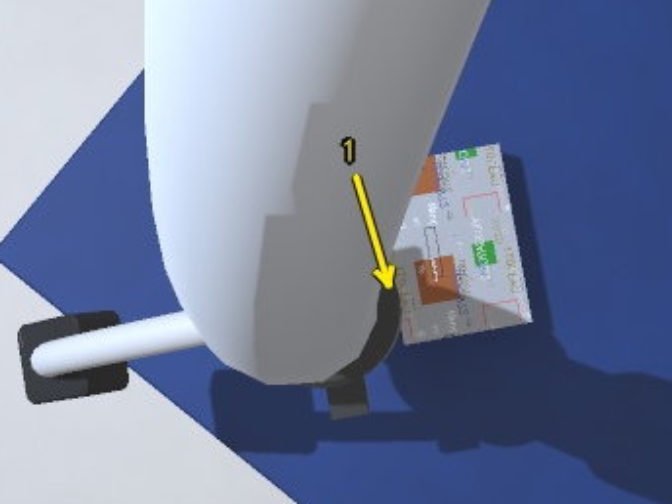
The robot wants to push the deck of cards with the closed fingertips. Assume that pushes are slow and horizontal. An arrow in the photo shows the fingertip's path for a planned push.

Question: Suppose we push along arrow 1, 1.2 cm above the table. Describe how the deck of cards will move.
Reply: It slides along with almost no turn.
